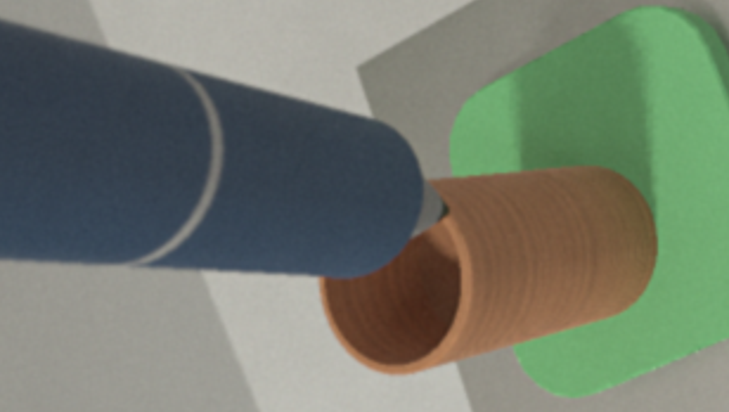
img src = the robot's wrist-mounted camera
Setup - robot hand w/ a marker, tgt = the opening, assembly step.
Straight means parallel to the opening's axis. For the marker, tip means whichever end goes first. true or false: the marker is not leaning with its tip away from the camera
false

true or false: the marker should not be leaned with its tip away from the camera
true

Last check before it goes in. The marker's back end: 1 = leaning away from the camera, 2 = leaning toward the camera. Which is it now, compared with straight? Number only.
2

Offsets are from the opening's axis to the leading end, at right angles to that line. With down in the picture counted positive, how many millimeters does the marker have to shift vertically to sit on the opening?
8 mm

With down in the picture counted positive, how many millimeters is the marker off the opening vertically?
-8 mm

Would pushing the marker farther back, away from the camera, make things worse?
No

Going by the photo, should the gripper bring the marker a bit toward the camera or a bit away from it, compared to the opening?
A bit away from the camera, 11 mm.

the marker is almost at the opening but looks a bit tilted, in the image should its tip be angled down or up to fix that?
its tip should be angled up.

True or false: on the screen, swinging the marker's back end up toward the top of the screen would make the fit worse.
True

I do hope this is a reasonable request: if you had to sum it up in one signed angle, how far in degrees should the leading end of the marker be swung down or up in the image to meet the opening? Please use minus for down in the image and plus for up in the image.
+7°
